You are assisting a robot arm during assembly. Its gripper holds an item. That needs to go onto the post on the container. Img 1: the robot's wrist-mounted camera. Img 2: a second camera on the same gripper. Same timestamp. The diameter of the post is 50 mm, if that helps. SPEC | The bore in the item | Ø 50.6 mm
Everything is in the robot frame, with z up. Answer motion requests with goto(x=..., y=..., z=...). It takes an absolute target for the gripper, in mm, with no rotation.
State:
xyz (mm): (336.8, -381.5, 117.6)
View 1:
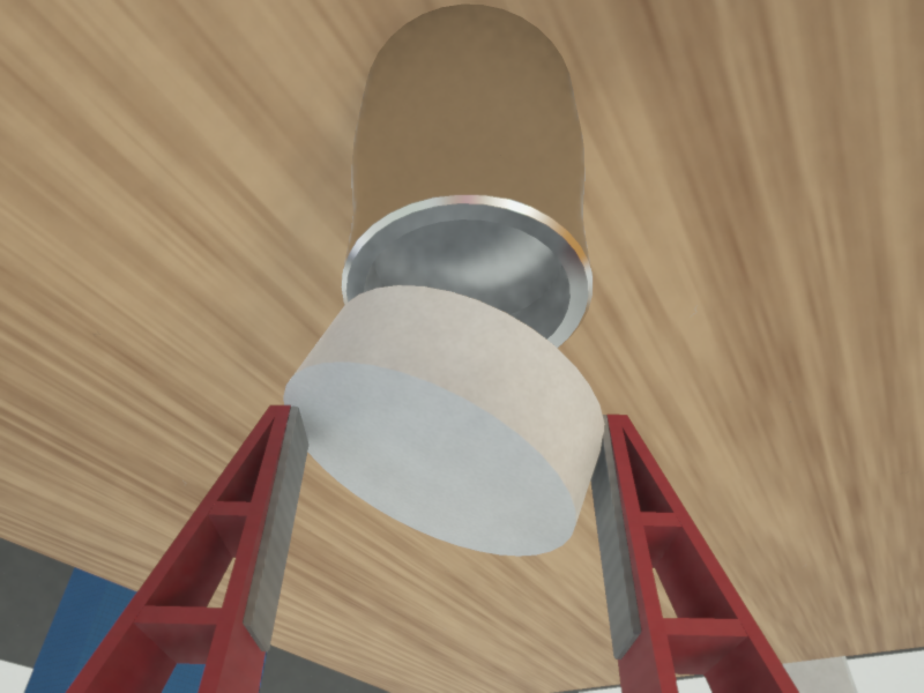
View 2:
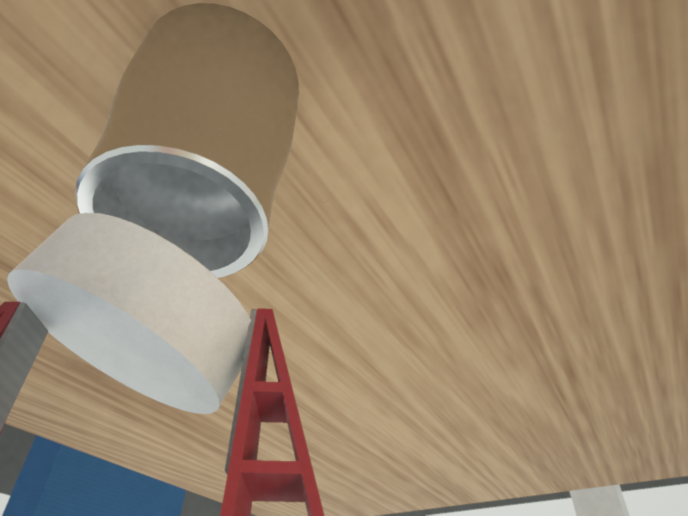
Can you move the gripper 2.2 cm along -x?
goto(x=314.8, y=-381.5, z=117.6)
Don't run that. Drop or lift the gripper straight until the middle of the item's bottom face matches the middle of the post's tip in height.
goto(x=336.8, y=-381.5, z=100.0)
